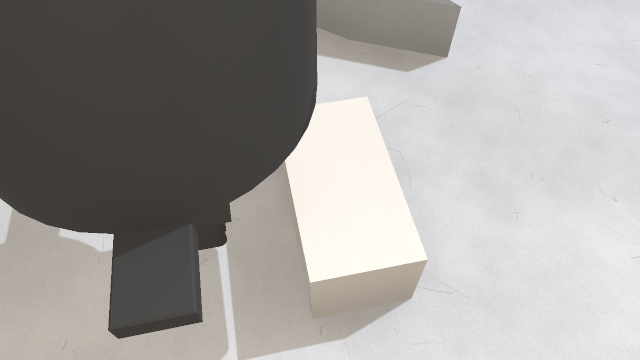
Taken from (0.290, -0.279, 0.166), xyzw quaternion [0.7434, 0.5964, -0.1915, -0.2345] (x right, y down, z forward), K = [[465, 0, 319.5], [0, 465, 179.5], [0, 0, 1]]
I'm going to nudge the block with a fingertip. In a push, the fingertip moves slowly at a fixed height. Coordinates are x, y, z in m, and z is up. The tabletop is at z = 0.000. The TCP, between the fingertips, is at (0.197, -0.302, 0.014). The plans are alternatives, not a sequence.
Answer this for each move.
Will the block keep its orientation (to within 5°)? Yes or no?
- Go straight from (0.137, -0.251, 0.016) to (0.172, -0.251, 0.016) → Yes
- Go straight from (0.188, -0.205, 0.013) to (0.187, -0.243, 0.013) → No
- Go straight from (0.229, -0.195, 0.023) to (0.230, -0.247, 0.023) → No
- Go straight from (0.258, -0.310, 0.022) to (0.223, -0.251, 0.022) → No
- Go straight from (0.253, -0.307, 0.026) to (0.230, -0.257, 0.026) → No
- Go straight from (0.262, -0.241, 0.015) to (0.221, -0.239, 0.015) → No
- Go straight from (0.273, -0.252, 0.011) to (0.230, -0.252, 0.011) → Yes
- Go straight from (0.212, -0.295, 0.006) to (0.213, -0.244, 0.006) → No
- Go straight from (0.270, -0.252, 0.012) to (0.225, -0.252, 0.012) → Yes
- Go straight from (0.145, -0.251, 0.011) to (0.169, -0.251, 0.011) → Yes
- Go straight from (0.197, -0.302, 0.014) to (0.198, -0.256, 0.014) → Yes
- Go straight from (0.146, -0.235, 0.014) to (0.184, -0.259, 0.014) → No
